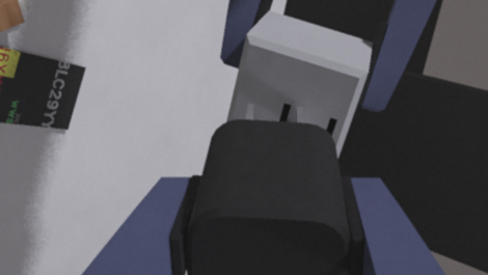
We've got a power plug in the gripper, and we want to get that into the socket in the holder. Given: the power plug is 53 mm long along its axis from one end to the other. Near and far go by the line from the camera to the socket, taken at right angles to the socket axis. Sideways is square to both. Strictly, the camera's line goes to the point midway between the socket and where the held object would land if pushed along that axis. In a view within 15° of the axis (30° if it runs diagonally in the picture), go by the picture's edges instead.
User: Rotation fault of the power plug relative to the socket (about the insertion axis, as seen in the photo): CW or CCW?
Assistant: CCW

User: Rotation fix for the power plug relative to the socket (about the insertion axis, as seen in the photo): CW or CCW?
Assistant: CW

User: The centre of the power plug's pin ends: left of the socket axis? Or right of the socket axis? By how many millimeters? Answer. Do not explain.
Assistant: 7.8 mm left

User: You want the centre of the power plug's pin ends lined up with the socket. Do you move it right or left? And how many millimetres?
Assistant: 7.8 mm right
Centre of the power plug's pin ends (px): (273, 132)
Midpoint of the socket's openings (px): (302, 138)
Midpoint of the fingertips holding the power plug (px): (270, 192)
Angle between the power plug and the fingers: 7.2 deg
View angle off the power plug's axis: 28.9 deg
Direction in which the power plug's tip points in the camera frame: [0.00, -0.46, 0.89]
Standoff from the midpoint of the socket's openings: 1.5 mm
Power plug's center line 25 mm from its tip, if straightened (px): (250, 179)
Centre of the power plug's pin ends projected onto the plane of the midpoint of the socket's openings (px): (274, 130)
